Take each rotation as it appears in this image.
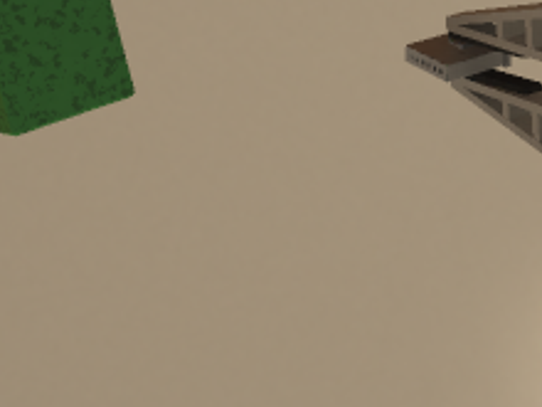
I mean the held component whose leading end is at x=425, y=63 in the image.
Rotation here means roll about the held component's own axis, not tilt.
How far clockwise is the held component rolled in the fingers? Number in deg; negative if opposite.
8

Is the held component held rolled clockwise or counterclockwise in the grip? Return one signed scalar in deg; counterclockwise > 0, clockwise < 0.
-8
